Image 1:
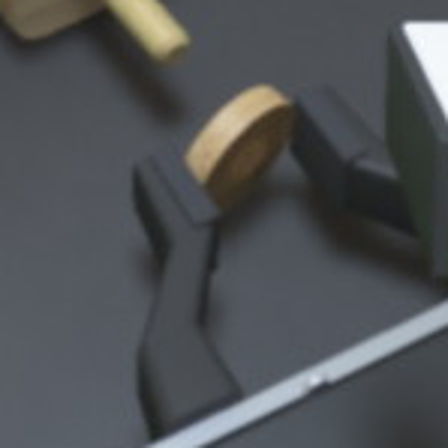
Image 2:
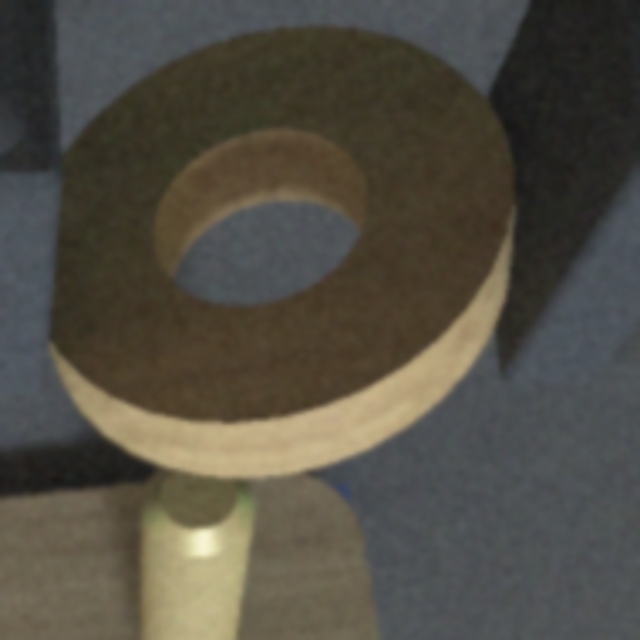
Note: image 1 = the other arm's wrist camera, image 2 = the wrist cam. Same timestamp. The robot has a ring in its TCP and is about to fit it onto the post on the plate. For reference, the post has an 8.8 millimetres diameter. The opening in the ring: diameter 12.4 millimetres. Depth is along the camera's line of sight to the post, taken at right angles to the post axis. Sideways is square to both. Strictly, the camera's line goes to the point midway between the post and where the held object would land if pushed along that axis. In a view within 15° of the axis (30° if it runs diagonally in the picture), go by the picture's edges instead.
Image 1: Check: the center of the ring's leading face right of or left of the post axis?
Left
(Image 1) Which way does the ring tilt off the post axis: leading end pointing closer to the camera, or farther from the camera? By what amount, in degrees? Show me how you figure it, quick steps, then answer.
If it were straight, the ring would be seen about 61° from end-on
It's seen about 69° from end-on
Its tail end leans 69 - 61 = 8° farther from the camera, so its leading end points closer to the camera
Answer: 8° closer
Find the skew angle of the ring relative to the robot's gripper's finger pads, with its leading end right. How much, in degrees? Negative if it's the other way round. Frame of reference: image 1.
-17
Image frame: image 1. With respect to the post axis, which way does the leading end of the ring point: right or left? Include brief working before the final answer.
Leading end at x=227, y=141
10 mm back along its center line: x=262, y=172
If it were straight, that would be at x=256, y=175
The difference has a component of 7.1 px right
At about 5.06 px/mm, that's 7.1 / 5.06 = 1.4 mm
Its tail end leans asin(1.4 / 10) = 8° that way, so its leading end points left
Answer: Left
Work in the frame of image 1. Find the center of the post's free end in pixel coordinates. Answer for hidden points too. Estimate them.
x=176, y=54
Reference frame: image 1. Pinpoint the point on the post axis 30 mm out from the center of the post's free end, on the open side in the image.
x=259, y=150
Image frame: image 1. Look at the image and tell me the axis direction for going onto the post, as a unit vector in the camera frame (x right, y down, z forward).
[-0.56, -0.56, 0.61]
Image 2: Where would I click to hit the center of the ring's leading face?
x=269, y=281
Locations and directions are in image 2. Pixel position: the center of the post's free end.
x=198, y=495
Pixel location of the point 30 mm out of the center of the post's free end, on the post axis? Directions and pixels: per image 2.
x=218, y=242
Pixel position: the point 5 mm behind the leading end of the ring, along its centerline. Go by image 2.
x=260, y=226
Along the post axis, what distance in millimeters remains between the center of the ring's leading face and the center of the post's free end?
23.9 mm
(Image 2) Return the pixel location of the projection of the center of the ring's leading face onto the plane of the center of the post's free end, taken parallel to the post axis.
x=243, y=475
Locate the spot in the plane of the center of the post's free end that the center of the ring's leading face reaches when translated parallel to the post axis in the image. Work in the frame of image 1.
x=162, y=65
